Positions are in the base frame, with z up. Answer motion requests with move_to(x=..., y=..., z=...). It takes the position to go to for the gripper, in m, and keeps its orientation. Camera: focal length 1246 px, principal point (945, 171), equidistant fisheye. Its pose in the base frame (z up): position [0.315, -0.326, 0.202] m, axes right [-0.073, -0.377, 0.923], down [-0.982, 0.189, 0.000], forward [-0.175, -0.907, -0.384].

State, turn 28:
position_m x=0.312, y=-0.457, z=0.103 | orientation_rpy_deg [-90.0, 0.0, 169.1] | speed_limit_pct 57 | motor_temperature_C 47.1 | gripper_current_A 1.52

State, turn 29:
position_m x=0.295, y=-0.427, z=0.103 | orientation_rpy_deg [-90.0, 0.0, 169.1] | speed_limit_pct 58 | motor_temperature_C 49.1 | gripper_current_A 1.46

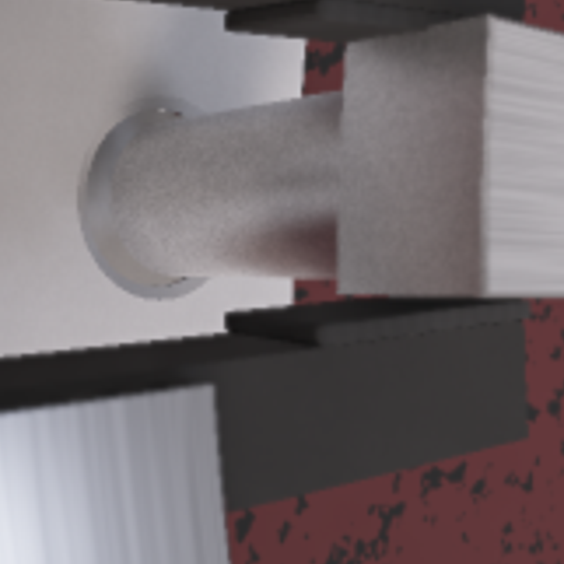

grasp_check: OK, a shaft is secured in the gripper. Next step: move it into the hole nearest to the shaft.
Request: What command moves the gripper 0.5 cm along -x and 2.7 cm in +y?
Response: move_to(x=0.290, y=-0.400, z=0.103)

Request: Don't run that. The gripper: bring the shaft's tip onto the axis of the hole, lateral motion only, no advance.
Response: move_to(x=0.295, y=-0.427, z=0.103)
